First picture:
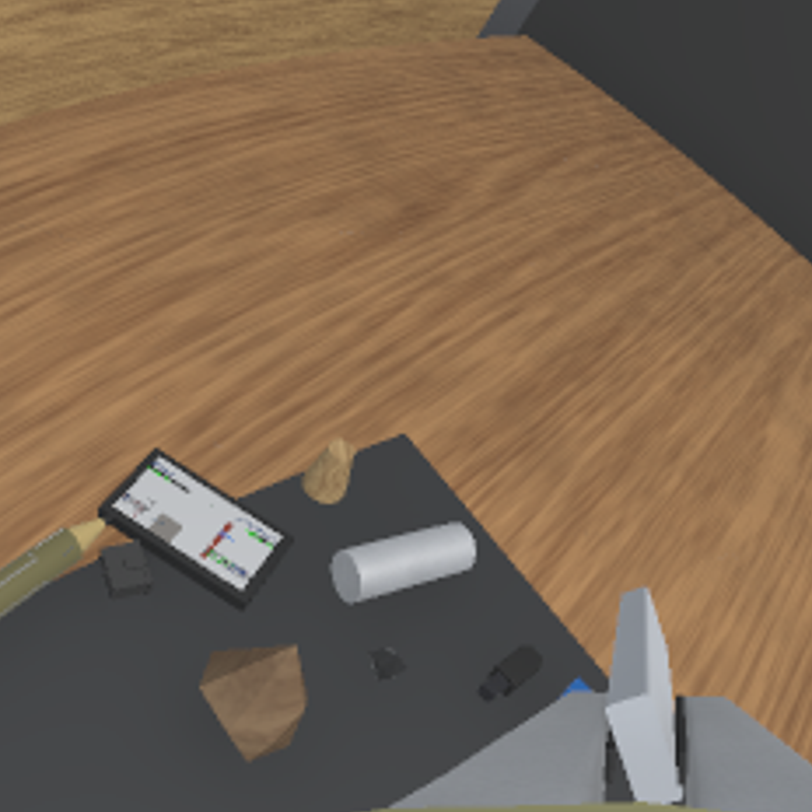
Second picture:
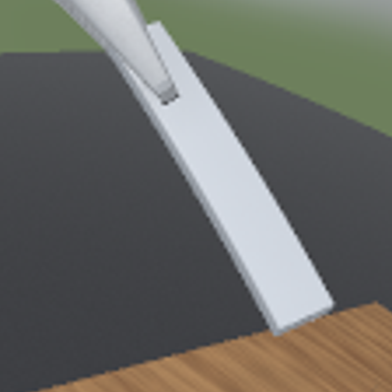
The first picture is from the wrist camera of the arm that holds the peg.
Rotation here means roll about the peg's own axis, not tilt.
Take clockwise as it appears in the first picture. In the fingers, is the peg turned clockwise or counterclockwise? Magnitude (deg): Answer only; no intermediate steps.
counterclockwise, 20 degrees
